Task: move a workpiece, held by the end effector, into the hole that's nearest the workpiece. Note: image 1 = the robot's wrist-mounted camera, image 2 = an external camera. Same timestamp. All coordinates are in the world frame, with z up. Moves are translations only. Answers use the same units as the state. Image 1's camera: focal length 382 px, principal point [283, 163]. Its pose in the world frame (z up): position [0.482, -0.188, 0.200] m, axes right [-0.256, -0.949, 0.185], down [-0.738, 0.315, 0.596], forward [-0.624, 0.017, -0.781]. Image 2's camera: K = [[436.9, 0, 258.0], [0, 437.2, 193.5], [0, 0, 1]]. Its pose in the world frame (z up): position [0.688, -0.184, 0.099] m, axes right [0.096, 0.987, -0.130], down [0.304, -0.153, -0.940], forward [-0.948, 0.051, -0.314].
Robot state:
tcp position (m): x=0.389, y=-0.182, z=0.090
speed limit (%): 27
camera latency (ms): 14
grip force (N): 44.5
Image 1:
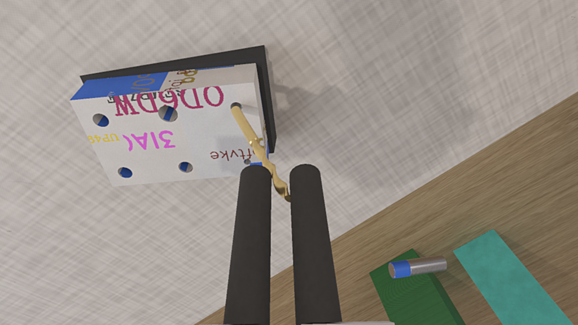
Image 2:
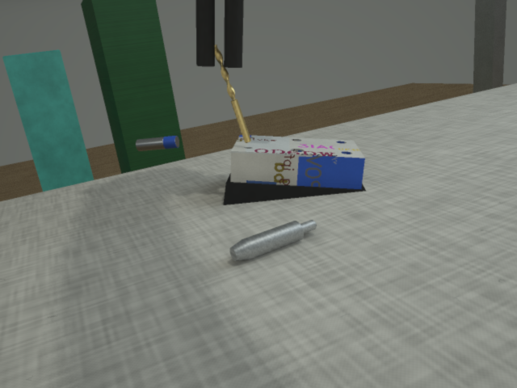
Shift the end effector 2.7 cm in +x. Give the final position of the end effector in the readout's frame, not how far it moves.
x=0.416, y=-0.182, z=0.090
